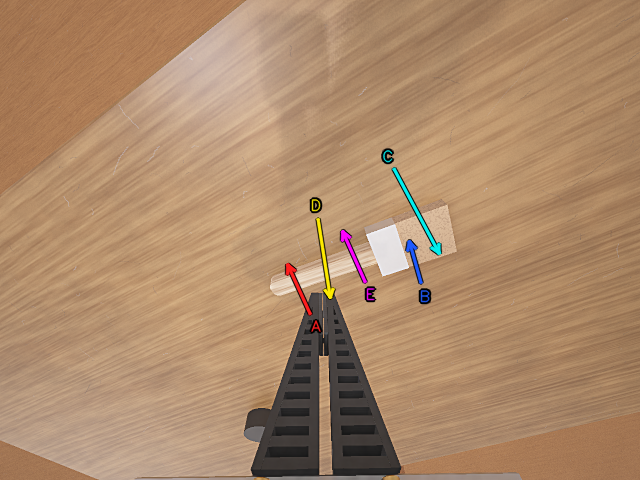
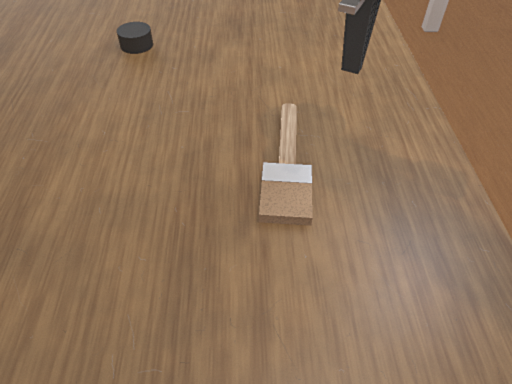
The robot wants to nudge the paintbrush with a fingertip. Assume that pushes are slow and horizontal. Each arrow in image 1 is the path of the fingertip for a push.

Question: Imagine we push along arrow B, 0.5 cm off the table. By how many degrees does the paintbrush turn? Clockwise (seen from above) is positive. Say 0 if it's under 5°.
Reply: -17
